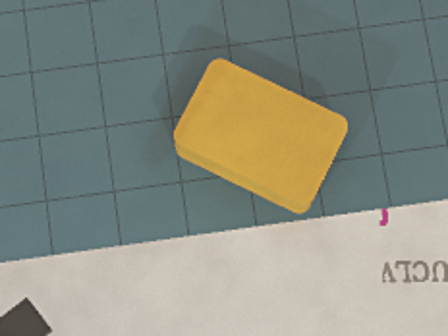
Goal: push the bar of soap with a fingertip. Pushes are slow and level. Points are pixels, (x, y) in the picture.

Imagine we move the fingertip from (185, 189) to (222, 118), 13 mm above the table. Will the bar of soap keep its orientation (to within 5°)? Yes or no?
No

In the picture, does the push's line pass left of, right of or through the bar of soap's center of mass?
Left of it

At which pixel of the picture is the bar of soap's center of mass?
(259, 136)
